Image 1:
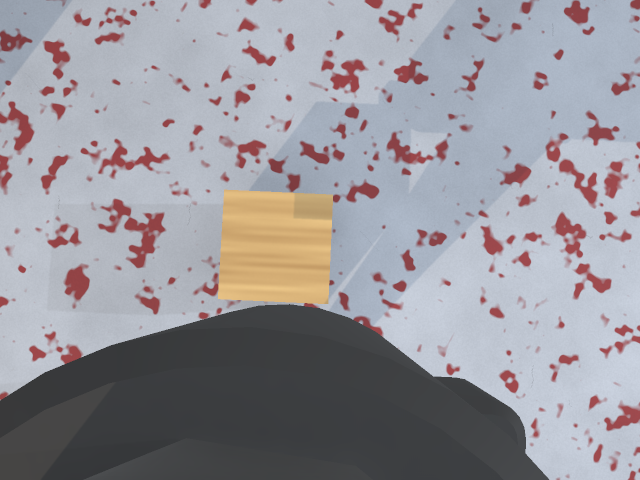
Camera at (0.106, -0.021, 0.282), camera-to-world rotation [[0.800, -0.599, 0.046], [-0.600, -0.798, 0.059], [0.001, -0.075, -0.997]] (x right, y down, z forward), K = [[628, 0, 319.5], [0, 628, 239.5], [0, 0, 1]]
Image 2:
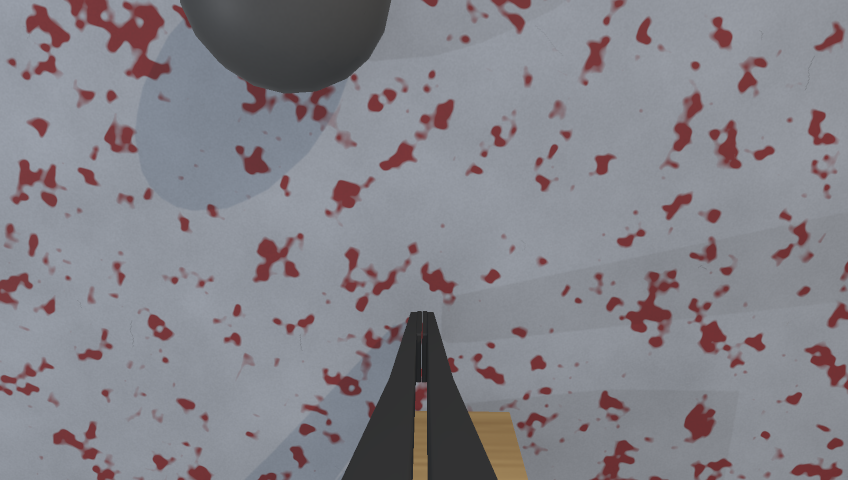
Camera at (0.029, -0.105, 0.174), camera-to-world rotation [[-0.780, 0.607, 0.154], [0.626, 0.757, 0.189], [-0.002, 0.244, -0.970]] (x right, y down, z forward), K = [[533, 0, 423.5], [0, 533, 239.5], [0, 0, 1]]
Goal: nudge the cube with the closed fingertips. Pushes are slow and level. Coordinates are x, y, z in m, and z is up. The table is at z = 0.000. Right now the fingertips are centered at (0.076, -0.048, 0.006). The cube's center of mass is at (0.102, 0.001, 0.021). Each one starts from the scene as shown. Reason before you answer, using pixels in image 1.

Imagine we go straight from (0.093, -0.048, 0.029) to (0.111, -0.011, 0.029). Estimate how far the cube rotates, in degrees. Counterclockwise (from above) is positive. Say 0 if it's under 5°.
Center of mass: (279, 249)
Path: (334, 361) to (313, 259)
Looking along the push, its line passes 0.013 m right of the center of mass.
Pushing on the right turns it counterclockwise.
Answer: 29

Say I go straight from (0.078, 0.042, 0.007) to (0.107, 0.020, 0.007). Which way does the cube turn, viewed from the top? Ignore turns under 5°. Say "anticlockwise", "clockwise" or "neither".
Center of mass: (279, 249)
Path: (181, 210) to (265, 211)
Looking along the push, its line passes 0.018 m left of the center of mass.
Pushing on the left turns it clockwise.
Answer: clockwise

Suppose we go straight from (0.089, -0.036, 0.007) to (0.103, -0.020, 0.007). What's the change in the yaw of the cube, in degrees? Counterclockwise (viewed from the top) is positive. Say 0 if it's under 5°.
Center of mass: (279, 249)
Path: (309, 338) to (312, 289)
Looking along the push, its line passes 0.014 m right of the center of mass.
Pushing on the right turns it counterclockwise.
Answer: 13

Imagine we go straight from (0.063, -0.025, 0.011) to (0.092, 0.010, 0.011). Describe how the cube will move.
Center of mass: (279, 249)
Path: (244, 355) to (250, 248)
Looking along the push, its line passes 0.013 m left of the center of mass.
Pushing on the left turns it clockwise.
Answer: It slides, and turns clockwise by about 30° (seen from above).

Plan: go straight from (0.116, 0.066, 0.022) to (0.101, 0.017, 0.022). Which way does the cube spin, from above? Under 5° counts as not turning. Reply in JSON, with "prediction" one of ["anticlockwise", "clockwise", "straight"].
Center of mass: (279, 249)
Path: (213, 106) to (253, 221)
Looking along the push, its line passes 0.006 m right of the center of mass.
Pushing on the right turns it counterclockwise.
Answer: {"prediction": "anticlockwise"}
